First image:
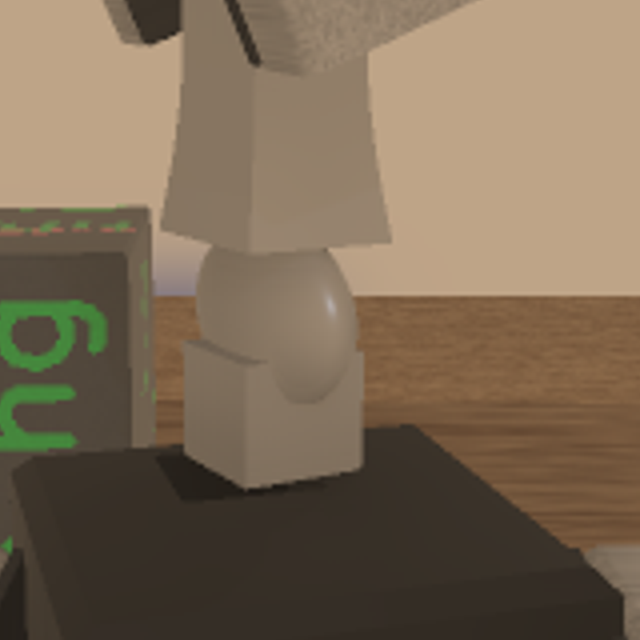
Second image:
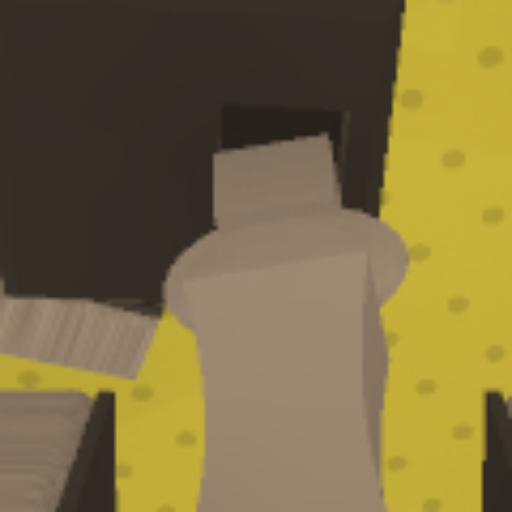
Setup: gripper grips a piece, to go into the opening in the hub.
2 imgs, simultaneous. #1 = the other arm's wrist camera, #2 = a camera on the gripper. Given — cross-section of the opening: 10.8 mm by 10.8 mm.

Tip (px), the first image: (271, 463)
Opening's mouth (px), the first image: (238, 471)
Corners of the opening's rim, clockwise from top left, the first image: (153, 455), (287, 443), (329, 488), (182, 503)
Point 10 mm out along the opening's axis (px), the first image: (237, 341)
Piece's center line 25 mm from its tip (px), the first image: (272, 131)
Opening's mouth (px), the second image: (282, 159)
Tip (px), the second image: (281, 186)
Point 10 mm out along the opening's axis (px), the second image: (282, 231)
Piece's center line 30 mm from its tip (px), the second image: (295, 443)
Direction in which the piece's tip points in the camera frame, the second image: [-0.05, -0.56, 0.83]
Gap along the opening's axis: 0.4 mm
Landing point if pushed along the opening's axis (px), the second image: (281, 183)
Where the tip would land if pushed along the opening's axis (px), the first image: (271, 468)
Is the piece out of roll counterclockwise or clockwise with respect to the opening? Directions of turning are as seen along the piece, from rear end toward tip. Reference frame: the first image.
Counterclockwise
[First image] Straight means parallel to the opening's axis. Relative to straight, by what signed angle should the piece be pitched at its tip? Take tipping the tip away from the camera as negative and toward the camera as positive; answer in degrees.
-2.1°
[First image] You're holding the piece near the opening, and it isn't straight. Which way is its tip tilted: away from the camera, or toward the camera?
toward
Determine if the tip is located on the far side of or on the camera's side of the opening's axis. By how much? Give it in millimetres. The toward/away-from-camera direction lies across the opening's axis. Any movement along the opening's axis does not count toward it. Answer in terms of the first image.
Far side, 0.7 mm
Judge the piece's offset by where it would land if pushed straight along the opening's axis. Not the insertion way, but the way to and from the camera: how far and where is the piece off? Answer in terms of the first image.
0.7 mm too far from the camera
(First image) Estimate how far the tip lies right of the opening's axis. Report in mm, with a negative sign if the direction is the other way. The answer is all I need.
2.5
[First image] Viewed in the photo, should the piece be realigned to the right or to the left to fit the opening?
Left
